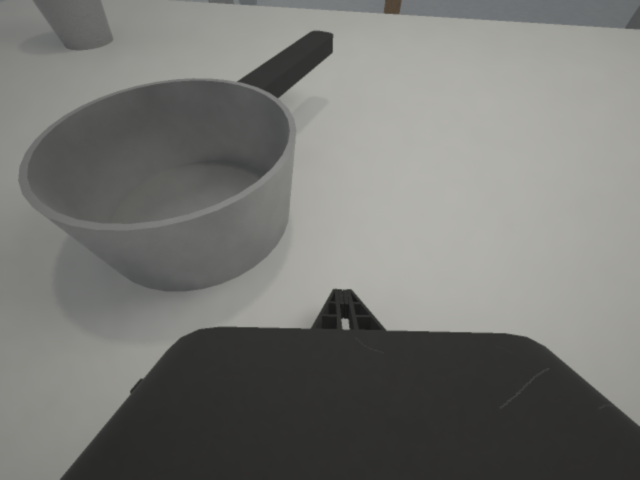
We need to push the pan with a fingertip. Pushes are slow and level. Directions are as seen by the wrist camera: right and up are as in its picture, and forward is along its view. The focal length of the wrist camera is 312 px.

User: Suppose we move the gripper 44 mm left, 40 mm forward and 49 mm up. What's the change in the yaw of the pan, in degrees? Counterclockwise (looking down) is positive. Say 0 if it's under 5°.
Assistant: 6
